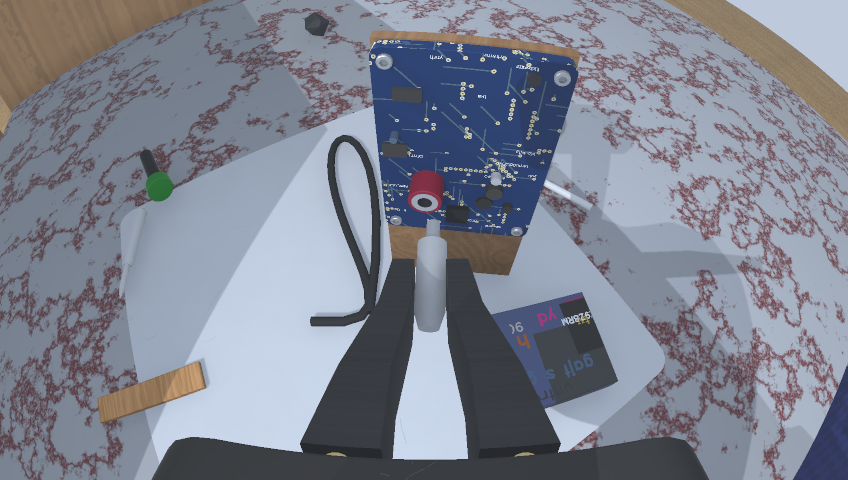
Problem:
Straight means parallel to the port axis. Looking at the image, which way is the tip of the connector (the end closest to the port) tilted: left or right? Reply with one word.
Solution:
left
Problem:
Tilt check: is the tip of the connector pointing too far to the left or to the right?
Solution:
left
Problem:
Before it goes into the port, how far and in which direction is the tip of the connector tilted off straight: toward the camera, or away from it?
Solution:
2° toward the camera
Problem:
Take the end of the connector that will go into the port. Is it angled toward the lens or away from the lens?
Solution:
Toward the lens
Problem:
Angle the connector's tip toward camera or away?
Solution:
away
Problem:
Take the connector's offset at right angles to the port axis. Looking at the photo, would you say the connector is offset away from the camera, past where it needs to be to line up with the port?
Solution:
Yes
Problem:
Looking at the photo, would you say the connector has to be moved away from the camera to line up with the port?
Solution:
No
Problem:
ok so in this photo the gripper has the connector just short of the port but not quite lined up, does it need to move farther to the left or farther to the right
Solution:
farther to the left
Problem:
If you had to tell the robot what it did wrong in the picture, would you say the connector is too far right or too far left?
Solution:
I'd say it's too far right.
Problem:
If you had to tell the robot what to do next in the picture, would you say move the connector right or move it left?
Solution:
I'd say move it left.
